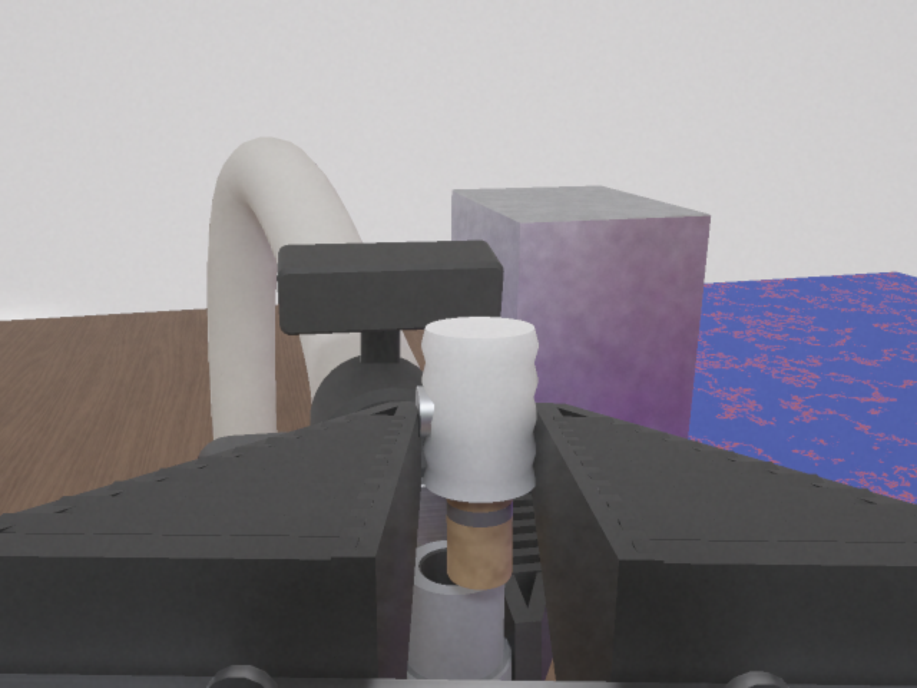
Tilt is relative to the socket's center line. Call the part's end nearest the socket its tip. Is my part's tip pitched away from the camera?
No.

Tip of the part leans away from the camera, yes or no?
No

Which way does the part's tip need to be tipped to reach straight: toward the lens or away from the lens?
Away from the lens, by 3°.

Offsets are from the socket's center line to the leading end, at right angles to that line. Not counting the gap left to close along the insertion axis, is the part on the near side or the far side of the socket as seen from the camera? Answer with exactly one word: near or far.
near

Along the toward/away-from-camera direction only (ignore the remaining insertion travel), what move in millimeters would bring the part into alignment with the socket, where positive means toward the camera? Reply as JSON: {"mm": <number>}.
{"mm": -10.8}

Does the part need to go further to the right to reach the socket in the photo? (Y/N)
N
